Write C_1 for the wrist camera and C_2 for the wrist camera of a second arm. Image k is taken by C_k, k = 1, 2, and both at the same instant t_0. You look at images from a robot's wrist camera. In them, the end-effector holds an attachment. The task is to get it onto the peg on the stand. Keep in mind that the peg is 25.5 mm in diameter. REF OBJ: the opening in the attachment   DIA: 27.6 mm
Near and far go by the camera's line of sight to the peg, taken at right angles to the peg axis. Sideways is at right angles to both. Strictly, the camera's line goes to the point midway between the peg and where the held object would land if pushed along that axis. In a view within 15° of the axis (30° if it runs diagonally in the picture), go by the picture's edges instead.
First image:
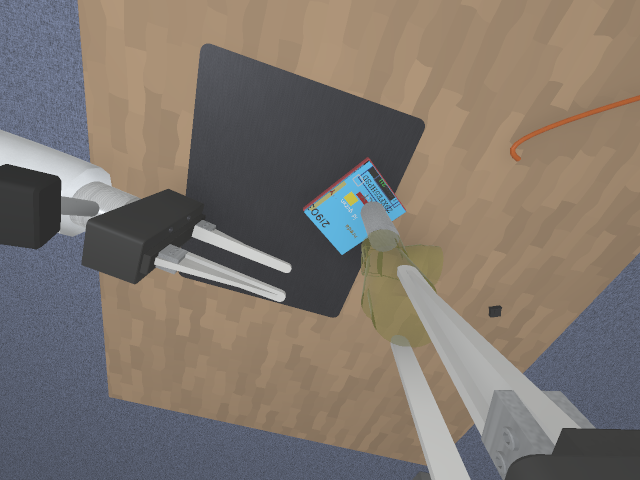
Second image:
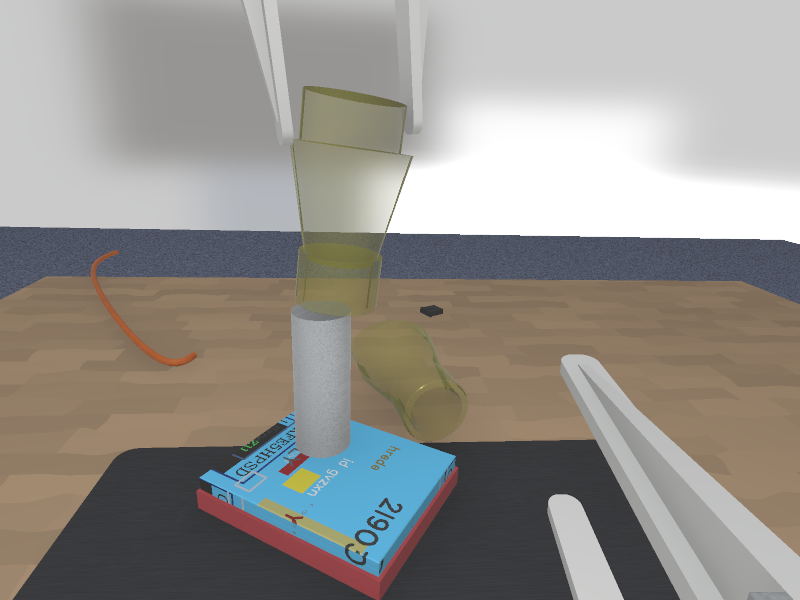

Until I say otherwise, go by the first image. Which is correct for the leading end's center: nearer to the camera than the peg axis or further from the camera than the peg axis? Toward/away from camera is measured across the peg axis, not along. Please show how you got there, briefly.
The first image: leading end at (381, 246), peg at (384, 238)
The second image: leading end at (335, 302), peg at (321, 310)
Let g be the gap along the axis, d the offset away from the first image's camera, and s the offset to the right in the first image
s ≈ -5.0 mm
In the first image it looks 5.0 mm out along the axis: 0.48 g + 0.88 d + 0.02 s = 5.0
In the second image it looks 2.9 mm out along the axis: 0.94 g + 0.22 d + 0.26 s = 2.9
Solving: g = 3.6 mm, d = 3.8 mm
Answer: further
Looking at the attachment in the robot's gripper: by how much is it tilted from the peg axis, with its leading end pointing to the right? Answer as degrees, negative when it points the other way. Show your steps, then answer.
Leading end at (381, 246)
50 mm back along its center line: (393, 286)
If it were straight, that would be at (395, 280)
The difference has a component of 3.8 px to the left
At about 1.48 px/mm, that's 3.8 / 1.48 = 2.6 mm
Its rear end leans asin(2.6 / 50) = 3° that way, so its leading end points to the right
Answer: 3
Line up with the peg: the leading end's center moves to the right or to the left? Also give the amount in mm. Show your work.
Leading end at (381, 246), peg at (384, 238)
Gap along the axis ≈ 3.7 mm
Pushed straight on, it lands at (380, 244)
Its miss has a component of 6.0 px to the left
Scale that way ≈ 1.18 px/mm
Offset = 6.0 / 1.18 = 5.1 mm
Answer: 5.1 mm right
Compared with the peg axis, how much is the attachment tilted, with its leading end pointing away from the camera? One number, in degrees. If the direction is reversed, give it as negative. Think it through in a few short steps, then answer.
If it were straight, the attachment would be seen about 30° from end-on
It's seen about 35° from end-on
Its rear end leans 35 - 30 = 5° further from the camera, so its leading end points nearer to the camera
Answer: -5
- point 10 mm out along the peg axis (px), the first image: (386, 244)
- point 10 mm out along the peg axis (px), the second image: (320, 287)
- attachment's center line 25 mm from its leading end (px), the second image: (341, 245)
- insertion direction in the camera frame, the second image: [-0.04, 0.94, 0.33]
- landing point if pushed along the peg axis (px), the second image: (335, 311)
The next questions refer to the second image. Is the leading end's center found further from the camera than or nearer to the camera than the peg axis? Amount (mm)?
1.3 mm nearer
